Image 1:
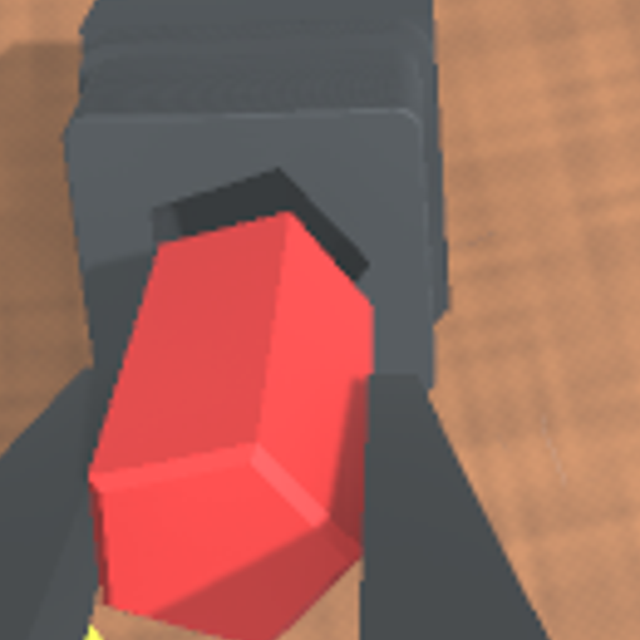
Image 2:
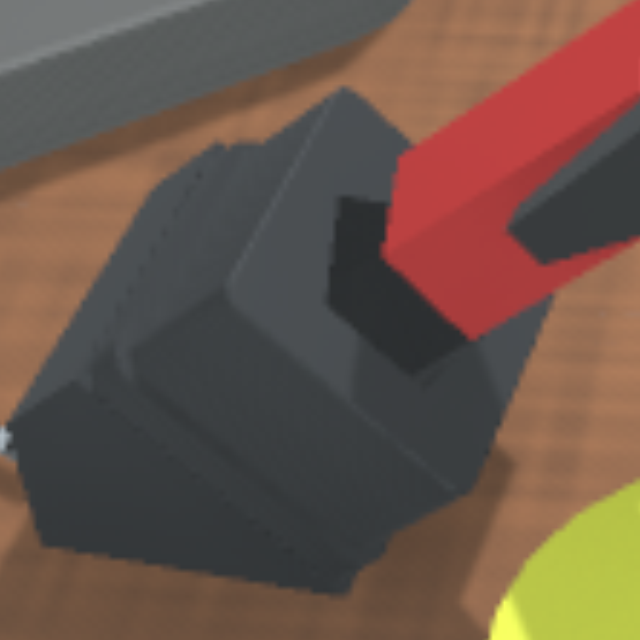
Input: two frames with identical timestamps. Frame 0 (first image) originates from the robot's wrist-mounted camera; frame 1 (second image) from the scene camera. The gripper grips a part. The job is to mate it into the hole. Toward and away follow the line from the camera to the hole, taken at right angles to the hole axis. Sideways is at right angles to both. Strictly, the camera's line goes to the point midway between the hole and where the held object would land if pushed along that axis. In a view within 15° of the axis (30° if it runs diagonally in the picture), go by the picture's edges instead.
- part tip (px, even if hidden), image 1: (257, 300)
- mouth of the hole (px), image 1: (252, 267)
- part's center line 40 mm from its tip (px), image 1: (222, 505)
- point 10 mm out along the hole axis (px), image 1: (245, 307)
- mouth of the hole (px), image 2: (405, 285)
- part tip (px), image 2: (451, 248)
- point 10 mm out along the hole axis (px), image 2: (455, 253)
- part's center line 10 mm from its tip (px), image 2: (503, 215)
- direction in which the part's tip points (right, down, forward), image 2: [-0.72, 0.41, 0.57]
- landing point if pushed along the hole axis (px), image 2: (406, 276)
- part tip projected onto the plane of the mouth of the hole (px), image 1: (263, 264)
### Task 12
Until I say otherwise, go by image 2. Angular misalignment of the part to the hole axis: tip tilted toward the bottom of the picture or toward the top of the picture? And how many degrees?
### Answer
0 deg
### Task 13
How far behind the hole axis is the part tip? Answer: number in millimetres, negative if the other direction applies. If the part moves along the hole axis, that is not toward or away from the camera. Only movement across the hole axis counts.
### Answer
1.1
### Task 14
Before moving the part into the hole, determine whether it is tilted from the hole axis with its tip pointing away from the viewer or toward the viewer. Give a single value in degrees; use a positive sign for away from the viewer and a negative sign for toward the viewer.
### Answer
0
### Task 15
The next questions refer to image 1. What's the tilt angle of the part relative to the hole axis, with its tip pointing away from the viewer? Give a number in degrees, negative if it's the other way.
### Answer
0
